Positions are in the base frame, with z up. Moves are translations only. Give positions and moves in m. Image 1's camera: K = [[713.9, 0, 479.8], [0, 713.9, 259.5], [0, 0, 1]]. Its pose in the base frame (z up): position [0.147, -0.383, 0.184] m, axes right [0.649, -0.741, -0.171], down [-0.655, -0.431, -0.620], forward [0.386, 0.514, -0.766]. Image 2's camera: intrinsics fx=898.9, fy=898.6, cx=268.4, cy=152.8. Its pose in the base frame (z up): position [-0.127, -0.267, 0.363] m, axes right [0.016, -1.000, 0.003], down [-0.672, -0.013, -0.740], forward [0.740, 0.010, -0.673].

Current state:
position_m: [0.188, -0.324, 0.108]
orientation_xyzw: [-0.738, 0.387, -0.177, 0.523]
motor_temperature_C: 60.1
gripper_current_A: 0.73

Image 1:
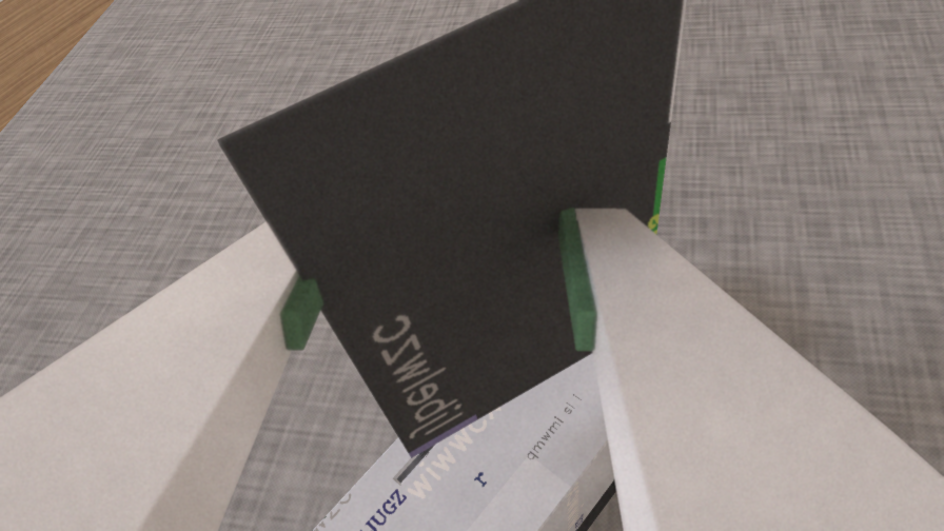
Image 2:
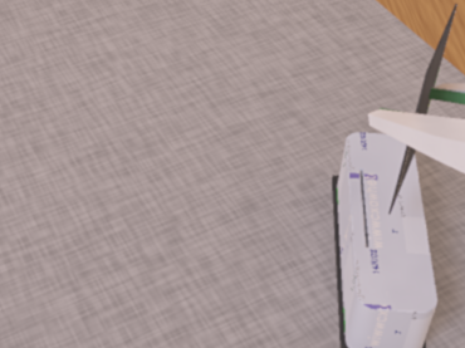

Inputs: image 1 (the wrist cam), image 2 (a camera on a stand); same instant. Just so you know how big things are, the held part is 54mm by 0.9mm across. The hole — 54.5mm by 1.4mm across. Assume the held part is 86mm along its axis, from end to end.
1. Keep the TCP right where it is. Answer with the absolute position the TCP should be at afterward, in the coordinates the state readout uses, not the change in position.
[0.188, -0.324, 0.108]
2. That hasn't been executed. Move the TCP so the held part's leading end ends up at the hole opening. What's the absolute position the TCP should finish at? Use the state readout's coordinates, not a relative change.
[0.188, -0.306, 0.088]
